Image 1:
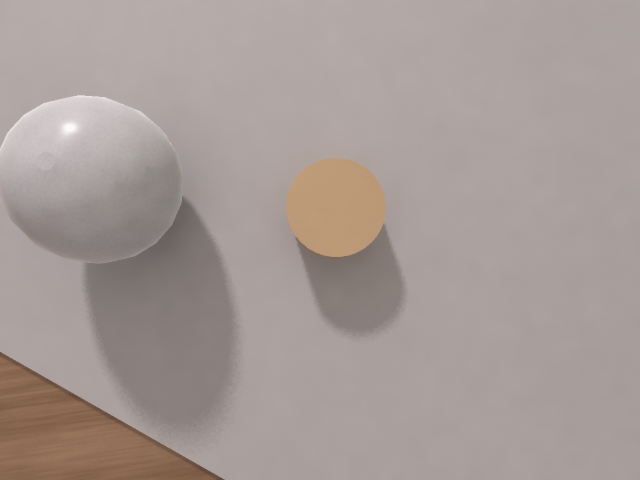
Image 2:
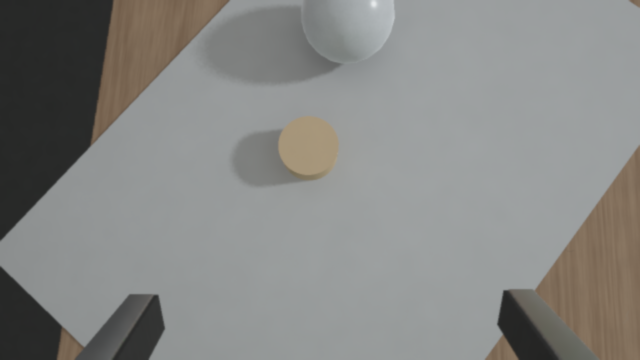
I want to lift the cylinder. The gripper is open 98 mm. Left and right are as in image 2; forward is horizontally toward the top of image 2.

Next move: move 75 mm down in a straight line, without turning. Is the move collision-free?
Yes.
